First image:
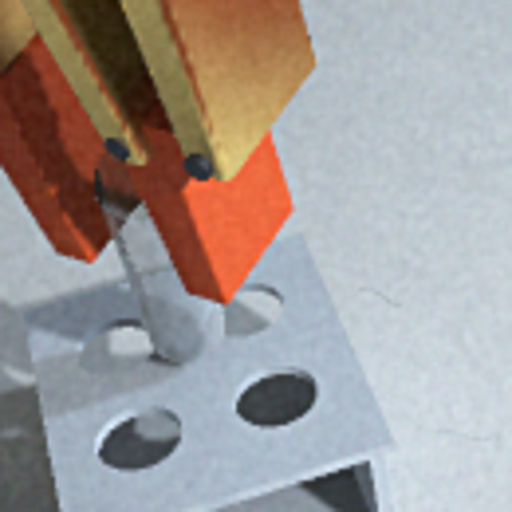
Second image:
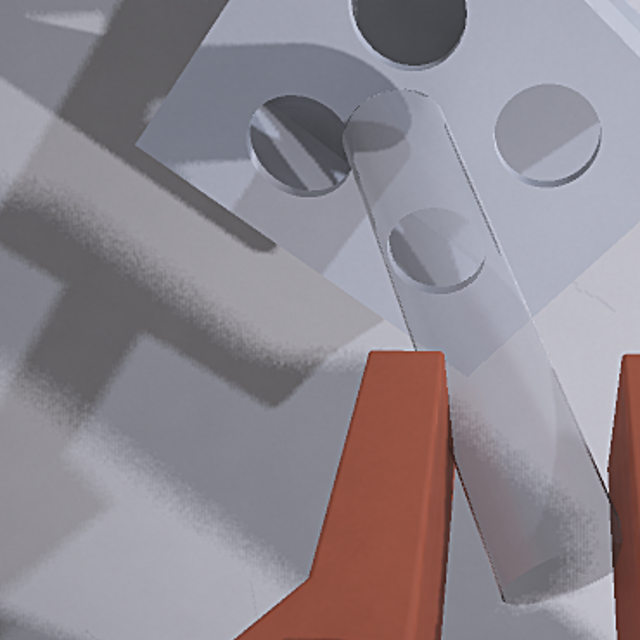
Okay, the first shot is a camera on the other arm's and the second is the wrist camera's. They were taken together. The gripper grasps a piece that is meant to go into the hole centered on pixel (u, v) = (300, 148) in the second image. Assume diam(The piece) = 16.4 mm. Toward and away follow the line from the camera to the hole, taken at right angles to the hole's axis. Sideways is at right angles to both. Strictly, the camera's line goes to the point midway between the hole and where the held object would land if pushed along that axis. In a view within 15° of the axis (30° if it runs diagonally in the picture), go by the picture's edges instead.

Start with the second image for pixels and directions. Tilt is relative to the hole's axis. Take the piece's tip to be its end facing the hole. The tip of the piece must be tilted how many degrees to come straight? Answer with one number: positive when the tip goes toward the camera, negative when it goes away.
-10°
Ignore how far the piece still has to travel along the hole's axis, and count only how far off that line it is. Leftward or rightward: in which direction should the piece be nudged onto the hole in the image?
Leftward
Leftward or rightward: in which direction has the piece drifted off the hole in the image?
Rightward
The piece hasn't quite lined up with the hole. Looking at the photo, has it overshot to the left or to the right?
It has overshot to the right.
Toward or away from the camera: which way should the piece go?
Away from the camera
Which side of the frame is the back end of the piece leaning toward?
Right
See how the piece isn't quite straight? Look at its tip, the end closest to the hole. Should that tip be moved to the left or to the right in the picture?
Right
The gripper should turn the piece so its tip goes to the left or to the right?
So the tip goes to the right.
